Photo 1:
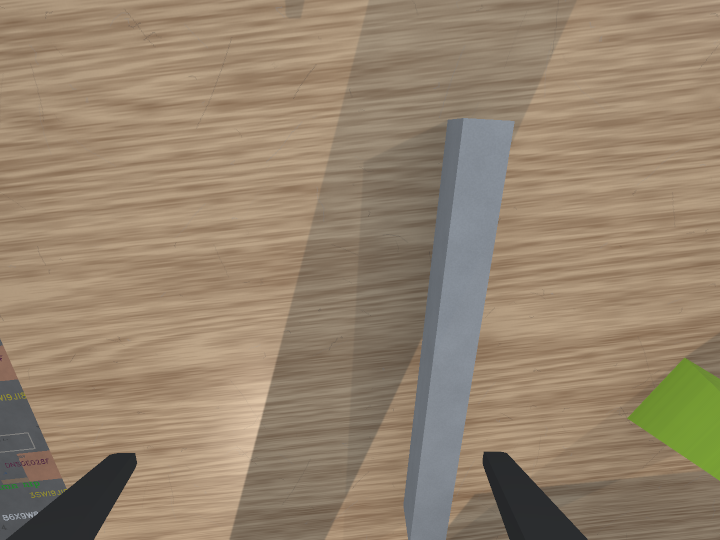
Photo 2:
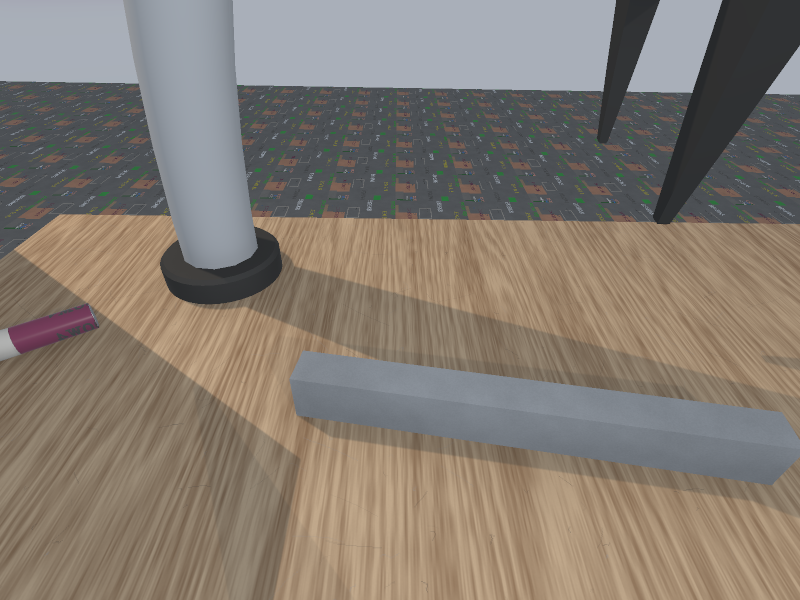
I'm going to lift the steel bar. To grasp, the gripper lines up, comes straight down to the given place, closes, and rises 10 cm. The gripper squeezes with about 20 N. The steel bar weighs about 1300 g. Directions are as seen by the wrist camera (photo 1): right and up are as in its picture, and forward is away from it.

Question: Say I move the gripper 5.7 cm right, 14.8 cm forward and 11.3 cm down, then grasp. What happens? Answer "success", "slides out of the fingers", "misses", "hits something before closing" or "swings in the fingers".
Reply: swings in the fingers

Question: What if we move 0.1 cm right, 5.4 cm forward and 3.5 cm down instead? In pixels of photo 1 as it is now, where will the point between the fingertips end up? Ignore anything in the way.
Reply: [329, 482]

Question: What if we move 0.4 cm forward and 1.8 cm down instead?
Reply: [312, 512]
